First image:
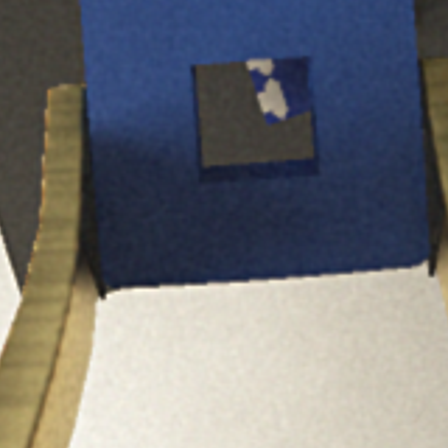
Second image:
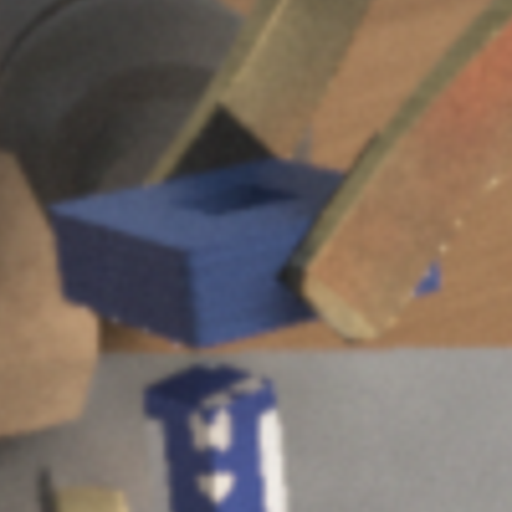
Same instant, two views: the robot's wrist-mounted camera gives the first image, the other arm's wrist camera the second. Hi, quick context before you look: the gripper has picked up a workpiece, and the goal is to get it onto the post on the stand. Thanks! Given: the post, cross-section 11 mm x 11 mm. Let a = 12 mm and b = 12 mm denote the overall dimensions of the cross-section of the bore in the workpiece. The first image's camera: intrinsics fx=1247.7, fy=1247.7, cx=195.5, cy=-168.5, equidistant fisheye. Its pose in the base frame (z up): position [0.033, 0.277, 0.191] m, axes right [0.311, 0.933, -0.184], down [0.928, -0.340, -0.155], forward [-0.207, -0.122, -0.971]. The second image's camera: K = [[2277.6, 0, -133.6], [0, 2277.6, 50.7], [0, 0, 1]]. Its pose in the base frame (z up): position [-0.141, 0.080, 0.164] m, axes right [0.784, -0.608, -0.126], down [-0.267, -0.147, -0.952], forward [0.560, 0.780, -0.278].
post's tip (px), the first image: (297, 66)
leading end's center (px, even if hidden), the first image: (254, 108)
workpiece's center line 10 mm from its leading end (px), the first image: (255, 118)
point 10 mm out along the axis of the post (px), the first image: (287, 68)
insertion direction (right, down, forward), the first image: [0.18, 0.16, 0.97]
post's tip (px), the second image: (207, 384)
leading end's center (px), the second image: (244, 295)
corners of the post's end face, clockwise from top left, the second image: (141, 388), (206, 357), (273, 380), (208, 413)
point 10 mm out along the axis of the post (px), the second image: (200, 307)
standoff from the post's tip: 0.0117 m
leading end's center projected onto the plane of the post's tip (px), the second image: (252, 386)
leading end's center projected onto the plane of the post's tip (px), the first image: (268, 101)
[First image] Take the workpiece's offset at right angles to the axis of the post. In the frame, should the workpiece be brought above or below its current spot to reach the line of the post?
Above
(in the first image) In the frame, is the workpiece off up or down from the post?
down
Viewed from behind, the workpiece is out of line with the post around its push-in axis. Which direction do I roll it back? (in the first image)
Counterclockwise
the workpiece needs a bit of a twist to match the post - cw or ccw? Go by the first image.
ccw
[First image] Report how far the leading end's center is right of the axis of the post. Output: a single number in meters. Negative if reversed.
-0.0034
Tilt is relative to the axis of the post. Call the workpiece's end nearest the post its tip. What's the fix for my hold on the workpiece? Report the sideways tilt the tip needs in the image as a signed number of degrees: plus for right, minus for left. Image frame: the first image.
8°
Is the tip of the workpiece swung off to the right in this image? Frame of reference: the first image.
No.
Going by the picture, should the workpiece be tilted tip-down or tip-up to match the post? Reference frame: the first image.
tip-down
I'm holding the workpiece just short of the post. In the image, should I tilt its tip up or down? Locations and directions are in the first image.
Down
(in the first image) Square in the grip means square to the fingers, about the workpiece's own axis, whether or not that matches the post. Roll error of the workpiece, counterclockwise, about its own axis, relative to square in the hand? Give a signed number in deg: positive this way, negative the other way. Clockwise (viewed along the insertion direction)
0
